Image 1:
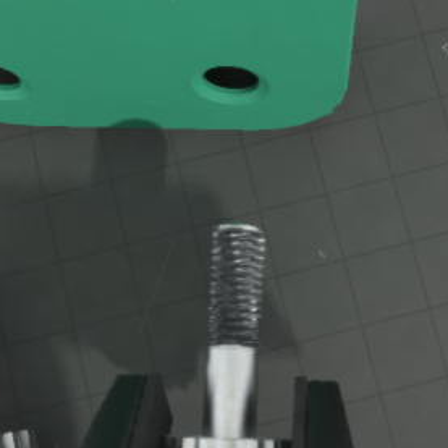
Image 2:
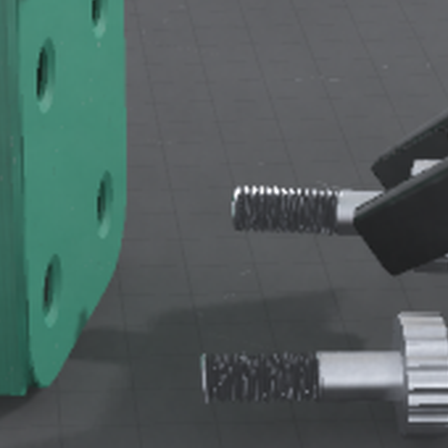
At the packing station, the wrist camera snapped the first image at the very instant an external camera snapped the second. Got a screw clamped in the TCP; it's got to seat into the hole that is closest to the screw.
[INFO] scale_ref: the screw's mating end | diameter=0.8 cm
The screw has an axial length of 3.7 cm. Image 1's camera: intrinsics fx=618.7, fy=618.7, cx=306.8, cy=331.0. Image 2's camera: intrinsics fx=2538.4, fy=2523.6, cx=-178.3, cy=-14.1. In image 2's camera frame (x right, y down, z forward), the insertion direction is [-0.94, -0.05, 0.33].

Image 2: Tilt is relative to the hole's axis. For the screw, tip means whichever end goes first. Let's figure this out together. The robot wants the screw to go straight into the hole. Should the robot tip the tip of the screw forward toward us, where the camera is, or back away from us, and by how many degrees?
Forward toward us, 2 degrees.
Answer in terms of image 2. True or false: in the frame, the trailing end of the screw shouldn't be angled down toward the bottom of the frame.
False
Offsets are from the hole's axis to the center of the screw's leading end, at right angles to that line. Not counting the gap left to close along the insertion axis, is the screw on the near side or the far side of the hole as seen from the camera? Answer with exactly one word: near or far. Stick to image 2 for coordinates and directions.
far
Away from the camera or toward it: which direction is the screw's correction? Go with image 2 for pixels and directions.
Toward the camera.
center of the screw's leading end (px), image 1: x=239, y=231
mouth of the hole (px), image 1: x=230, y=86
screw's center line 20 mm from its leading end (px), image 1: x=232, y=364
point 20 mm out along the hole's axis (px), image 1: x=226, y=213
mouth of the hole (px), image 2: x=105, y=204
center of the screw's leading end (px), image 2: x=236, y=208
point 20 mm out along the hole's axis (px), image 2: x=218, y=213
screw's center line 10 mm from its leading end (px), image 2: x=294, y=211
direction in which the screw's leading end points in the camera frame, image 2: [-0.94, -0.01, 0.35]
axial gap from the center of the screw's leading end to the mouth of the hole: 2.27 cm
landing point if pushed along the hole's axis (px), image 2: x=107, y=198
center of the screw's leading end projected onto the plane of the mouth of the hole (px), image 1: x=244, y=86
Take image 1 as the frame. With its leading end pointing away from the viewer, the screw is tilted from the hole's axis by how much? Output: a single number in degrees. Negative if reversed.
3
